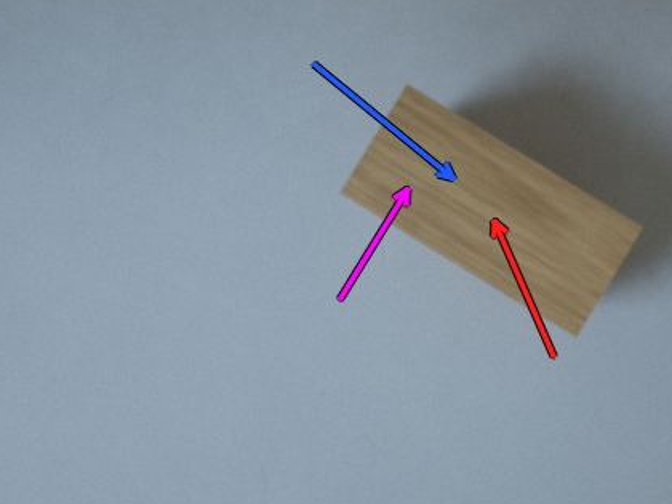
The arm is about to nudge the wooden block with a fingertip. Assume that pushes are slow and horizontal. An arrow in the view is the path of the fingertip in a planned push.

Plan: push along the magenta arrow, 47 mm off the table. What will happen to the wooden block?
It slides, and turns clockwise by about 20° (seen from above).
